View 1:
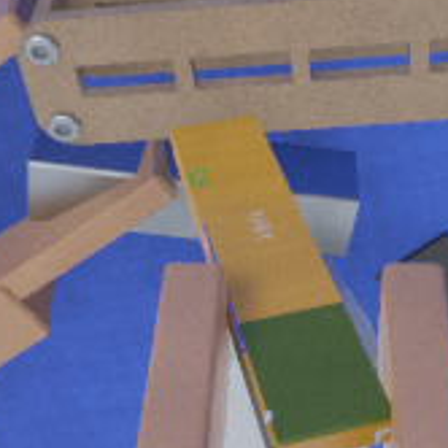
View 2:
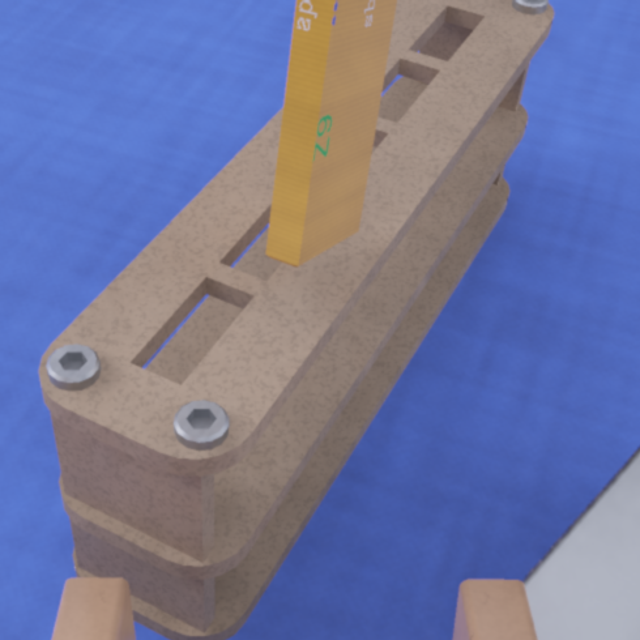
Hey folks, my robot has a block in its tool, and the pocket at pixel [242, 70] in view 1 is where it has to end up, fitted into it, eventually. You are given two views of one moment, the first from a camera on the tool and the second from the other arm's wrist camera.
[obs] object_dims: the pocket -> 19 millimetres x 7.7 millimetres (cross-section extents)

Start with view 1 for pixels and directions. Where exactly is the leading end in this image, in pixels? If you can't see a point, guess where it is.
(213, 130)
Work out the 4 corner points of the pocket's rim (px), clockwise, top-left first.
(189, 57), (289, 50), (293, 83), (195, 90)
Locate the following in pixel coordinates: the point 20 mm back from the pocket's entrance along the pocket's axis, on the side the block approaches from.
(236, 137)
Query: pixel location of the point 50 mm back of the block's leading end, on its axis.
(282, 310)
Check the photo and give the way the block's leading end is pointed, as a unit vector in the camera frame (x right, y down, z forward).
[-0.26, -0.47, 0.85]
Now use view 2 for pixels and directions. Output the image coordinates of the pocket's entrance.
(274, 234)
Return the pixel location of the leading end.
(313, 245)
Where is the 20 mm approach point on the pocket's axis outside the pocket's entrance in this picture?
(280, 116)
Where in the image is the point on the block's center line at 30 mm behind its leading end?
(346, 17)
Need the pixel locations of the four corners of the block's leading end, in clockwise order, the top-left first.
(270, 258), (328, 226), (352, 234), (296, 267)
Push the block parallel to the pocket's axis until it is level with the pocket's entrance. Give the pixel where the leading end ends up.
(310, 281)
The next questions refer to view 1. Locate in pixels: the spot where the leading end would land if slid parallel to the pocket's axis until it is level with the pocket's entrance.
(215, 110)
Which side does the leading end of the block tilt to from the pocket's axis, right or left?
Left
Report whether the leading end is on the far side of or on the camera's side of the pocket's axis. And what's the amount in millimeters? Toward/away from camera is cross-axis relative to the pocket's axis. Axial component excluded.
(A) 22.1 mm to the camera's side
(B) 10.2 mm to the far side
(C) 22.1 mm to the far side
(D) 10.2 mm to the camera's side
B
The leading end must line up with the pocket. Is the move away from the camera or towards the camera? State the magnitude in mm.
Towards, 10.2 mm
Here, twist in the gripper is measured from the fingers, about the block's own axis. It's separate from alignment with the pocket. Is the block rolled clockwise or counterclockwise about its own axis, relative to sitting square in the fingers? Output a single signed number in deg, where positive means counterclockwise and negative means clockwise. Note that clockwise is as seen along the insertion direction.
+1
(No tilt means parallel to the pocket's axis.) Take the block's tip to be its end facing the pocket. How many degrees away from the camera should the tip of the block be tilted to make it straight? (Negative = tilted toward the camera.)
-8°
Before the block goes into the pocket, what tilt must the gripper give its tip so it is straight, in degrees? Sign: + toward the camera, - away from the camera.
+8°
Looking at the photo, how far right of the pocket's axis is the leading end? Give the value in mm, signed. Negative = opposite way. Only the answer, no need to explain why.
-4.3
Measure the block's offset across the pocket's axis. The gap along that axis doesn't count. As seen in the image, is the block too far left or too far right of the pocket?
Too far left
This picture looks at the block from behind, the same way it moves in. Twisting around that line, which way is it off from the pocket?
Clockwise.
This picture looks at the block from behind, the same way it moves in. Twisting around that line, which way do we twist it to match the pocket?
Counterclockwise.
